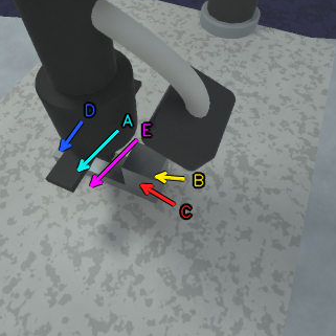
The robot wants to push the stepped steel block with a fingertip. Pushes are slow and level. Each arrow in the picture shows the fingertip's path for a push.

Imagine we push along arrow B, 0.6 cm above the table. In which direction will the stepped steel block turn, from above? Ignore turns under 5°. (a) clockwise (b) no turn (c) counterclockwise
b
